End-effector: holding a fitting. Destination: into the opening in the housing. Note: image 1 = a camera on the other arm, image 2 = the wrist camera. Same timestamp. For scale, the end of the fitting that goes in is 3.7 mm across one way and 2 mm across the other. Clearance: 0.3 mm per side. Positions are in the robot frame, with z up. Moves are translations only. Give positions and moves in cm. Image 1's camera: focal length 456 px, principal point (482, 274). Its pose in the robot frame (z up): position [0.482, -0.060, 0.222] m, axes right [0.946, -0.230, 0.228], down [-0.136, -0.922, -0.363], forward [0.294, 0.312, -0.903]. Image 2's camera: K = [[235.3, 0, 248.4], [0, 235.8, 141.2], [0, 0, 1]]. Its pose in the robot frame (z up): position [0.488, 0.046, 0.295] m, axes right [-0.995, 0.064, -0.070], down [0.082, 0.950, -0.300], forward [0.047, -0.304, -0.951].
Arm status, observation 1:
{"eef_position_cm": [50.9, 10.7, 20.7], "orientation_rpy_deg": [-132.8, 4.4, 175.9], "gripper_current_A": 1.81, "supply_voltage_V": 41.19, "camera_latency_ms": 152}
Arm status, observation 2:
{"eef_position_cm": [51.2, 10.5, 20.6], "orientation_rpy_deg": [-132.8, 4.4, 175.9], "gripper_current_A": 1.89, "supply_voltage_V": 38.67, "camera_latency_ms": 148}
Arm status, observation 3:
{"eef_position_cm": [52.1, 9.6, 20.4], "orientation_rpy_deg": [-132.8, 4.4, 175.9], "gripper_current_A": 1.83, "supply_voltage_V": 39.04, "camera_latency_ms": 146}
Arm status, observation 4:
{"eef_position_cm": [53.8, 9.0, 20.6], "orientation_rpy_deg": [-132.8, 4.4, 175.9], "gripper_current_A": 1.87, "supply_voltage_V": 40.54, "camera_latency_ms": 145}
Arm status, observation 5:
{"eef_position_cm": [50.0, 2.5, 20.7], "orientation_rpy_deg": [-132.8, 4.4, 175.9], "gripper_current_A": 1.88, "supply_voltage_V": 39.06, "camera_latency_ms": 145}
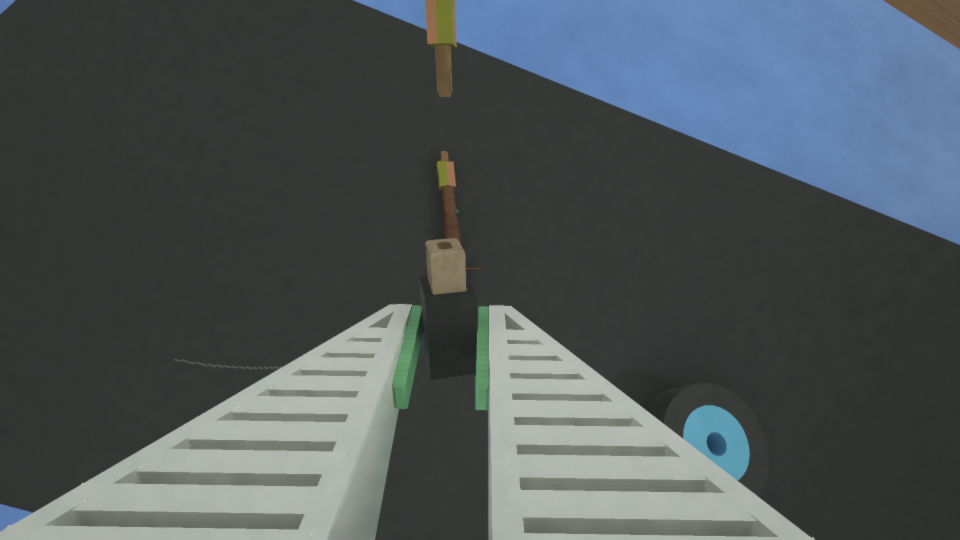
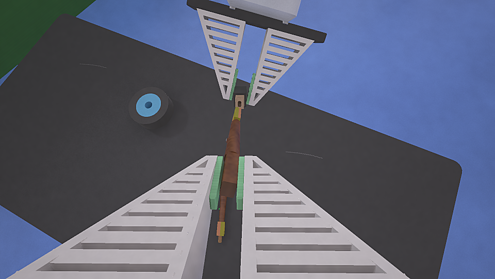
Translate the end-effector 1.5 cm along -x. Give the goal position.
[48.5, 2.5, 20.7]

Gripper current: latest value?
1.88 A

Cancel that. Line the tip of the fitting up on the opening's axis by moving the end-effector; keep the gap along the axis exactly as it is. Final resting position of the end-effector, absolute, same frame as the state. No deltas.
[50.0, 2.9, 20.3]

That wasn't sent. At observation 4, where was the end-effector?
[53.8, 9.0, 20.6]
